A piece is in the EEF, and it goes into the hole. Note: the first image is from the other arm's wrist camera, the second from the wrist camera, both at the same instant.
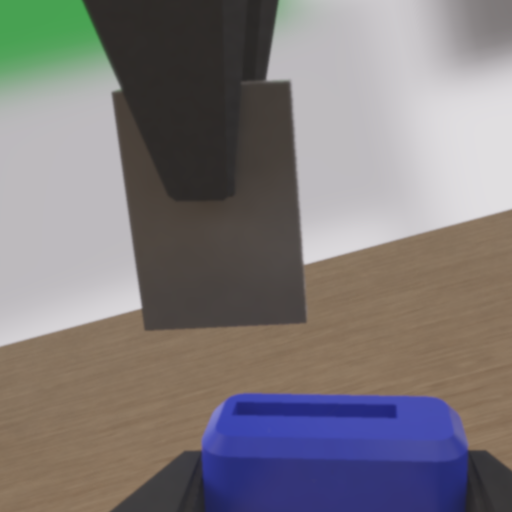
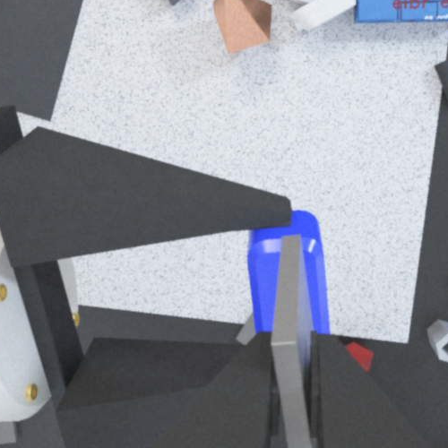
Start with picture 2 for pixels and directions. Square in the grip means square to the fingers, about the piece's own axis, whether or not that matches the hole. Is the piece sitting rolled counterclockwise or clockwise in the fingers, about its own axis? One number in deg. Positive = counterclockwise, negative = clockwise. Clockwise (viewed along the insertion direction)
+8

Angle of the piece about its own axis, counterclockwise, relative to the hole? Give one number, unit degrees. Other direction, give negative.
+2

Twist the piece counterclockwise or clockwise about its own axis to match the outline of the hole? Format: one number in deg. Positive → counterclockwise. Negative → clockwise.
-2

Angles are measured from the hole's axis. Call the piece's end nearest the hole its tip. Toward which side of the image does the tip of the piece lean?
Right

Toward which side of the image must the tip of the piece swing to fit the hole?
Left

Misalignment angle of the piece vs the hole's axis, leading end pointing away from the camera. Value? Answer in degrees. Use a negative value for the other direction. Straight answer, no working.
+2

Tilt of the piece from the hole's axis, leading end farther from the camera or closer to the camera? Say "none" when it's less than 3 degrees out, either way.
none

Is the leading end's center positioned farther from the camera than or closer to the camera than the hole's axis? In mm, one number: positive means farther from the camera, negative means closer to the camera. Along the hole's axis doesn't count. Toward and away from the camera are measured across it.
-15.7

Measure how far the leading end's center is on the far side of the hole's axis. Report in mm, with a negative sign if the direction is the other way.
-15.7

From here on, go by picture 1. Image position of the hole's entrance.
(315, 409)

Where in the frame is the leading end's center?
(227, 322)

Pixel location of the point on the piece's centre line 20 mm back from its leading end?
(216, 214)

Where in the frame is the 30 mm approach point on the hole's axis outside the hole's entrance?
(312, 249)

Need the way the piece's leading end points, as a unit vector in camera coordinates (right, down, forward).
[0.06, 0.96, 0.29]

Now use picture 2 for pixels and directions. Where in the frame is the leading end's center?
(298, 288)

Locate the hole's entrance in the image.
(296, 305)

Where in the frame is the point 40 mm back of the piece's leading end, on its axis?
(294, 405)

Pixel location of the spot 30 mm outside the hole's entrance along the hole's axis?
(302, 382)

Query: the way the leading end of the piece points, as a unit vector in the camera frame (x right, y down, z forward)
[0.08, -0.28, 0.96]

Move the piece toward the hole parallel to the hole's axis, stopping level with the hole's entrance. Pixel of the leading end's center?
(296, 254)

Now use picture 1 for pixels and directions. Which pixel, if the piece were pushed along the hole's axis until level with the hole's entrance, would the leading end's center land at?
(230, 405)
